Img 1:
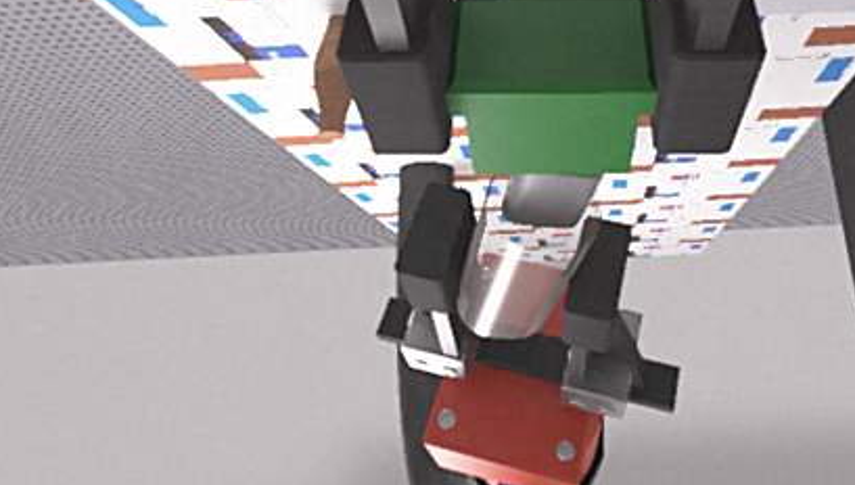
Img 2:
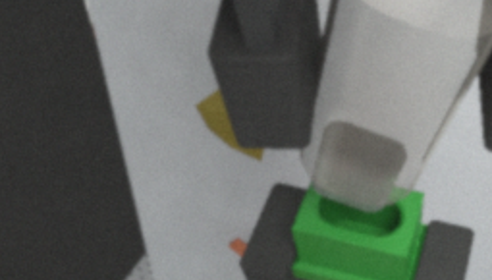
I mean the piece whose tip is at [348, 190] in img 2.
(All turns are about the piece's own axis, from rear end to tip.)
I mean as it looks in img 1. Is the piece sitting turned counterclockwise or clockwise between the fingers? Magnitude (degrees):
Counterclockwise, 15 degrees

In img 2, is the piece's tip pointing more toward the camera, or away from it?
Away

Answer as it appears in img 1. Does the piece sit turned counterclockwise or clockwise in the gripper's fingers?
Counterclockwise

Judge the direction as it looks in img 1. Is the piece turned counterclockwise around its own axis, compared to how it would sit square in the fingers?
Yes
